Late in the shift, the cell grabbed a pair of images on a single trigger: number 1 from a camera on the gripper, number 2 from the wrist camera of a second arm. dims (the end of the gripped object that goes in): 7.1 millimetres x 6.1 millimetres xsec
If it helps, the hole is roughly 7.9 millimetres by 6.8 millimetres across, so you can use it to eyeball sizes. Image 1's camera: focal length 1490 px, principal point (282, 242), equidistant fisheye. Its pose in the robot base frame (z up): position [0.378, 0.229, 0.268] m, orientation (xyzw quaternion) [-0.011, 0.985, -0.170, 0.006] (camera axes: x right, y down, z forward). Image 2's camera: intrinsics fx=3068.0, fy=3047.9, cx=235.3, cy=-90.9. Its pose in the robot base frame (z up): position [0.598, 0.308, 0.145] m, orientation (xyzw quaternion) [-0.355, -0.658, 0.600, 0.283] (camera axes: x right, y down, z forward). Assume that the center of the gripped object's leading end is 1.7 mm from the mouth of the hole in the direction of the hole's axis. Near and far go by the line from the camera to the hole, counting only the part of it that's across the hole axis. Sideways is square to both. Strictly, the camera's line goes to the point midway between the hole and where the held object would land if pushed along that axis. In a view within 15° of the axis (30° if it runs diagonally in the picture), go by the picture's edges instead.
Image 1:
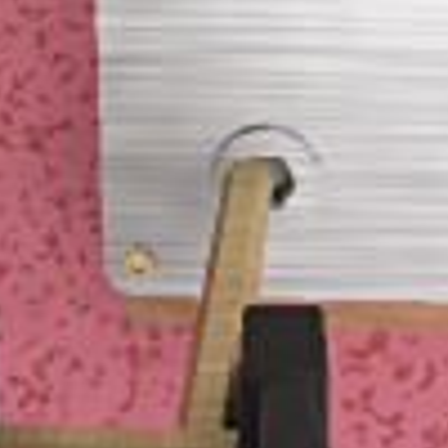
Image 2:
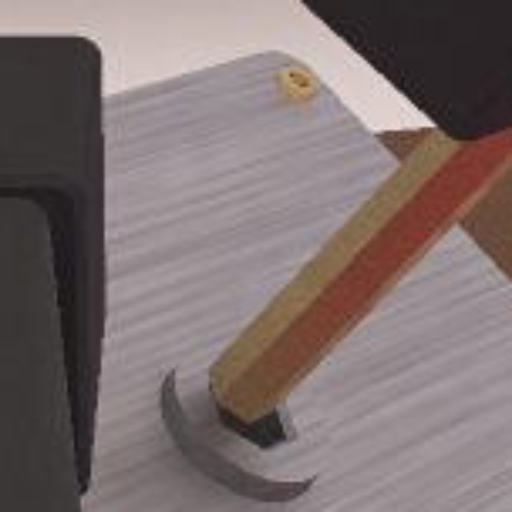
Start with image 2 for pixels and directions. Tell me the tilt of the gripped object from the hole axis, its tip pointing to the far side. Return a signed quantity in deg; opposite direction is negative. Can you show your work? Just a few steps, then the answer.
If it were straight, the gripped object would be seen about 54° from end-on
It's seen about 51° from end-on
Its rear end leans 54 - 51 = 3° to the near side, so its tip points to the far side
Answer: 3
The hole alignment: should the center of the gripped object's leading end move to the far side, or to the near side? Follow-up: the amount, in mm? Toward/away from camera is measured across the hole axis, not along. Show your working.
Image 2: tip at (237, 393), hole at (253, 411)
Image 1: tip at (249, 176), hole at (265, 183)
Let g be the gap along the axis, d the offset away from image 2's camera, and s the offset to the right in image 2
s ≈ -2.1 mm
In image 2 it looks 0.4 mm out along the axis: 0.81 g + 0.59 d = 0.4
In image 1 it looks -2.4 mm across the axis (right is positive): 0.92 d + 0.38 s = -2.4
Solving: g = 1.8 mm, d = -1.7 mm
Answer: 1.7 mm to the far side
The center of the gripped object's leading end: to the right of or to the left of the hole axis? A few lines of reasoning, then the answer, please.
Tip at (237, 393), hole at (253, 411)
Gap along the axis ≈ 1.7 mm
Pushed straight in, it lands at (227, 405)
Its miss has a component of 24.0 px left
Scale that way ≈ 11.25 px/mm
Offset = 24.0 / 11.25 = 2.1 mm
Answer: left
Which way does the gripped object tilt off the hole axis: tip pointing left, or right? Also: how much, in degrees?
5 deg left
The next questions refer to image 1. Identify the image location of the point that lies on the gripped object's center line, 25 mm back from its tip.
(235, 259)
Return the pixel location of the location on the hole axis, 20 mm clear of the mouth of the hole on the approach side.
(260, 233)
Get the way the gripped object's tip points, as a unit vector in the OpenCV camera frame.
[0.05, -0.46, 0.89]
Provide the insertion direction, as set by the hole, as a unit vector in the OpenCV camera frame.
[0.02, -0.37, 0.93]
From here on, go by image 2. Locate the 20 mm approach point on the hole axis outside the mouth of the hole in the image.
(369, 262)
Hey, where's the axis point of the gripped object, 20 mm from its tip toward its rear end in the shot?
(364, 261)
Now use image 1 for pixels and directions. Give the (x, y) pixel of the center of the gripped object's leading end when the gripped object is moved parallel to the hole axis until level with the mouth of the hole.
(249, 172)
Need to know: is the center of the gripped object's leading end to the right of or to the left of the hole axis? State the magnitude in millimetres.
2.4 mm left
